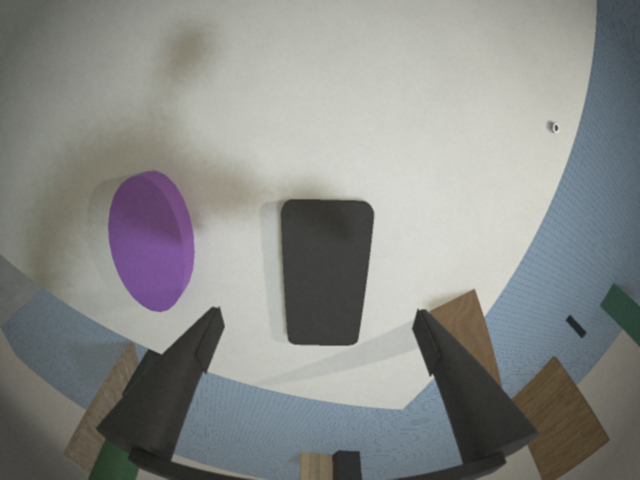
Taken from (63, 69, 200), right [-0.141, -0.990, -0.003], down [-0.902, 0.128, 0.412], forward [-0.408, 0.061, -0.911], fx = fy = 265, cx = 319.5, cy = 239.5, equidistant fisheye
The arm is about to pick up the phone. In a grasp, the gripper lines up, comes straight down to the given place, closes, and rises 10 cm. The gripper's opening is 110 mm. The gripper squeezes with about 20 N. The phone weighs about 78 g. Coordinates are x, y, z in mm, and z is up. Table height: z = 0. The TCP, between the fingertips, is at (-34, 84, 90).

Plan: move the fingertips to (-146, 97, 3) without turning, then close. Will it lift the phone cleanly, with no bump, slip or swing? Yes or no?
No
